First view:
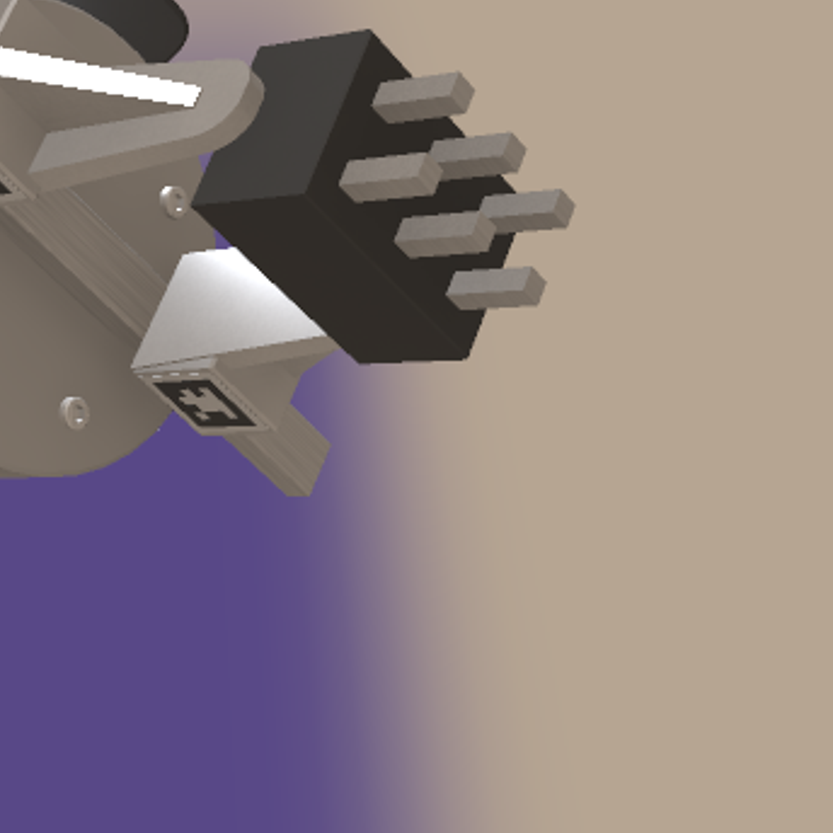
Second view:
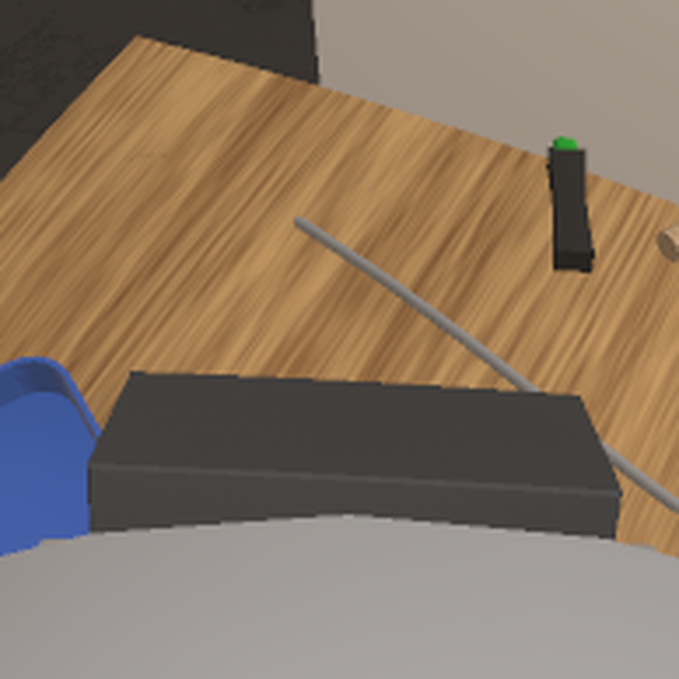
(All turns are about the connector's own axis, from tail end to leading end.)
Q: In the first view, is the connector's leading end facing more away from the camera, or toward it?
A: Toward
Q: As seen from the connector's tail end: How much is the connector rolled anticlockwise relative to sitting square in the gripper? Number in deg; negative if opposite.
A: -2.6
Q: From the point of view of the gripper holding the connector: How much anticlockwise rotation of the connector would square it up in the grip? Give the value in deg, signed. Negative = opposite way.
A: 2.6
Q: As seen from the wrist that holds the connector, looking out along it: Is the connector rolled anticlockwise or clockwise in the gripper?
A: Clockwise
